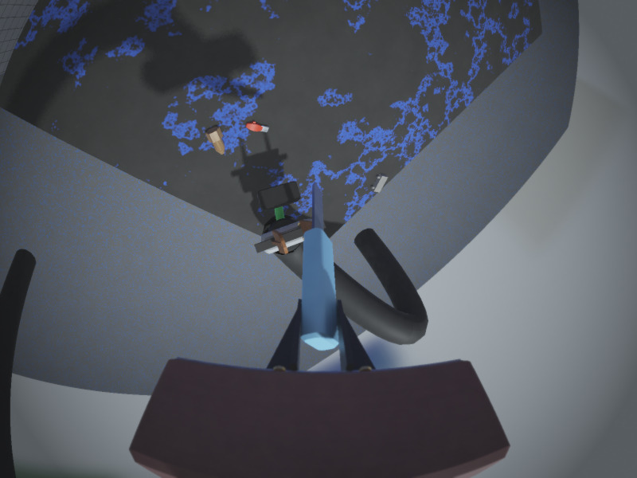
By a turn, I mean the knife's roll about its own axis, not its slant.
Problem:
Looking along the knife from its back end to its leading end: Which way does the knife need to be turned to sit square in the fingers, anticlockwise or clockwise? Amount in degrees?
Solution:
30 deg clockwise
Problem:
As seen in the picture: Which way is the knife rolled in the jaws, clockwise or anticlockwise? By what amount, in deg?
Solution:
30 deg anticlockwise
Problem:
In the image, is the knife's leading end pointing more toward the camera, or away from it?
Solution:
Away
